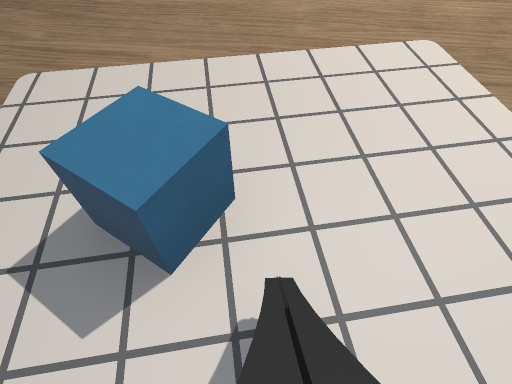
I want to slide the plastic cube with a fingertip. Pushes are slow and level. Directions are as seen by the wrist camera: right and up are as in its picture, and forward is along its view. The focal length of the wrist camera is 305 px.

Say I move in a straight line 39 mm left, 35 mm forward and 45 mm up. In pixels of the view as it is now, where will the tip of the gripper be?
(203, 193)

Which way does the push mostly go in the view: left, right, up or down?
up

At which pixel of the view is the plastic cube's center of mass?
(154, 179)

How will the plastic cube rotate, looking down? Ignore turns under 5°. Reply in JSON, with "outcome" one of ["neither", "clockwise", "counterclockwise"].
{"outcome": "counterclockwise"}

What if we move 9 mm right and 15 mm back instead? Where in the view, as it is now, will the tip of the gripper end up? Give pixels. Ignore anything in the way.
(305, 309)

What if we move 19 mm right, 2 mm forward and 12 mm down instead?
(321, 320)

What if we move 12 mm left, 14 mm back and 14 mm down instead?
(250, 342)

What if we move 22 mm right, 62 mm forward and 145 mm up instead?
(305, 38)

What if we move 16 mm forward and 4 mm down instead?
(276, 292)

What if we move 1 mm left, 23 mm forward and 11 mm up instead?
(274, 259)
